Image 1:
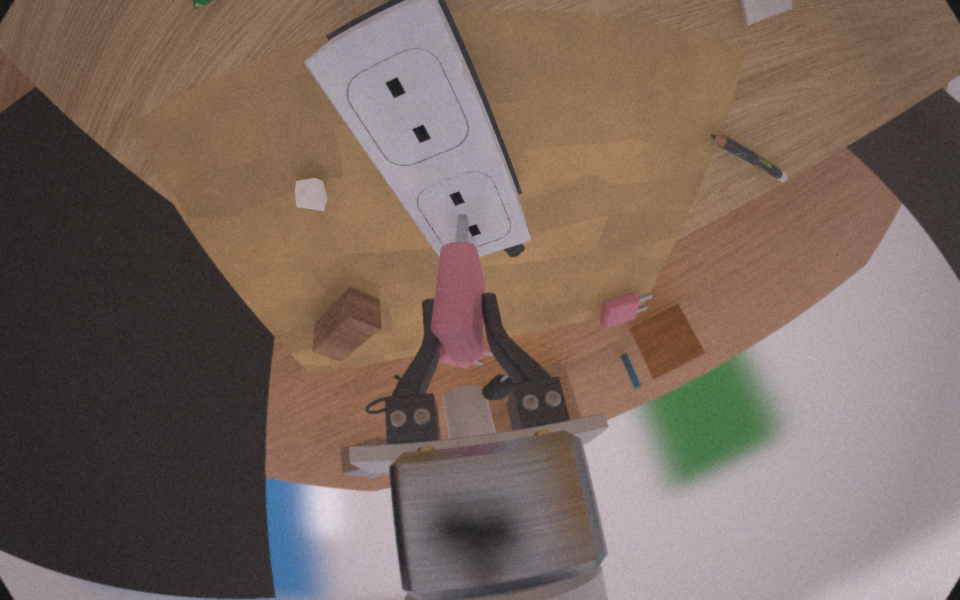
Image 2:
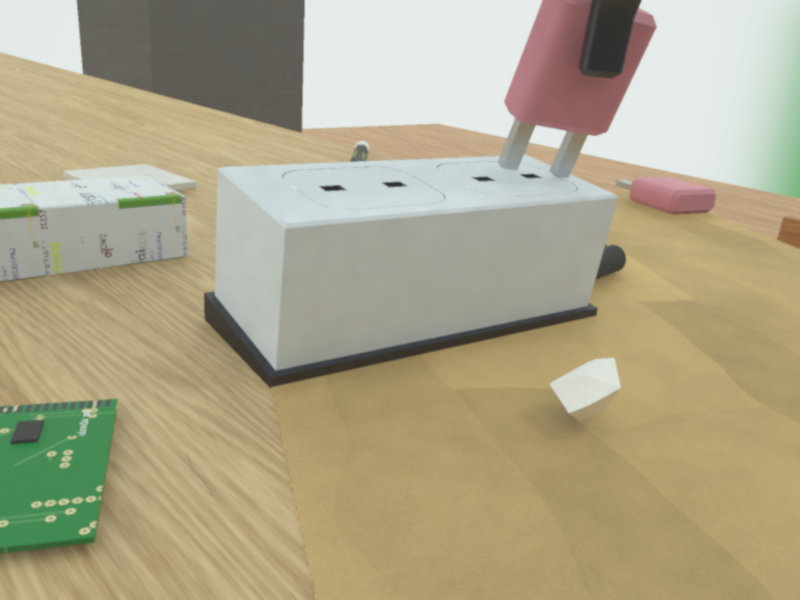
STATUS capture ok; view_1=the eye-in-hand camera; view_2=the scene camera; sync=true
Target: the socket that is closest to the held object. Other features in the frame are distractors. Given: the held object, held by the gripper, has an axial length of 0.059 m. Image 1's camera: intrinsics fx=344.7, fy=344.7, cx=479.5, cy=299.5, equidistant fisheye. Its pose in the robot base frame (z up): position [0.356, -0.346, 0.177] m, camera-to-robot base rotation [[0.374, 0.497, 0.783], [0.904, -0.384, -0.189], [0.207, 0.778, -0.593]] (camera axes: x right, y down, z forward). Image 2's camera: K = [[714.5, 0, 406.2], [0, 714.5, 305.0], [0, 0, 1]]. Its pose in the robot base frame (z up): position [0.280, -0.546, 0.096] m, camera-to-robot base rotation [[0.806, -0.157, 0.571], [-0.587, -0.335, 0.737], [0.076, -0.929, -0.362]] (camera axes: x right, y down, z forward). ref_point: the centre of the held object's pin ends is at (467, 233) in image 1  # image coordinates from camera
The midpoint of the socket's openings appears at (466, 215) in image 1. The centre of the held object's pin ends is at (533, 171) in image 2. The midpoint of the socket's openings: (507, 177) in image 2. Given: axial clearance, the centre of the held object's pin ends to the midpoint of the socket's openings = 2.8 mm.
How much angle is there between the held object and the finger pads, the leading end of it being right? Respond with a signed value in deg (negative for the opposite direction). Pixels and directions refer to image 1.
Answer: 11
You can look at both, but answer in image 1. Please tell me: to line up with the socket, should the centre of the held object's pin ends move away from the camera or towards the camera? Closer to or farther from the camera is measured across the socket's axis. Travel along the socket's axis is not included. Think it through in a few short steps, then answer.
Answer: Image 1: leading end at (467, 233), socket at (466, 215)
Image 2: leading end at (533, 171), socket at (507, 177)
Let g be the gap along the axis, d the offset away from image 1's camera, and s the offset to the right in image 1
s ≈ -0.3 mm
In image 1 it looks 8.8 mm out along the axis: 0.65 g + 0.76 d = 8.8
In image 2 it looks 3.7 mm out along the axis: 0.97 g + 0.12 d + 0.23 s = 3.7
Solving: g = 2.7 mm, d = 9.2 mm
Final answer: Towards
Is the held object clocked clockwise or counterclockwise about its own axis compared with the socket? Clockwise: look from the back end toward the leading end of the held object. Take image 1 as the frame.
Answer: Clockwise
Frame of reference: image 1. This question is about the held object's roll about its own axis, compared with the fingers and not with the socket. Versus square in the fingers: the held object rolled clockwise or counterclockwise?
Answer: Counterclockwise
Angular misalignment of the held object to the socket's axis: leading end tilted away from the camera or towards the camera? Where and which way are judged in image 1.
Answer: Towards
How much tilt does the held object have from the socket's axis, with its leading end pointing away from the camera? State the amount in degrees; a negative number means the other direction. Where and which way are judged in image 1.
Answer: -7
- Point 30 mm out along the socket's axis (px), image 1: (471, 262)
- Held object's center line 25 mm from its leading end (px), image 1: (463, 276)
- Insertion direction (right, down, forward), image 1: [-0.10, -0.81, 0.57]
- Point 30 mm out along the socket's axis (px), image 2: (525, 90)
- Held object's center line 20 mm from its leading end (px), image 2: (555, 118)
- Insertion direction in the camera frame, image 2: [-0.14, 0.88, 0.45]
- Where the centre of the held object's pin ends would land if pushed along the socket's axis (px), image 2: (531, 178)
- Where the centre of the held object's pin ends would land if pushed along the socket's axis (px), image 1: (467, 229)
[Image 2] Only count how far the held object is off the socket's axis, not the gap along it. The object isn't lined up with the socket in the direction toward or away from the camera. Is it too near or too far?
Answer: Too far
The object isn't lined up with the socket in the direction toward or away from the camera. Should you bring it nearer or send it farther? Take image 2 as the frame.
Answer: Nearer
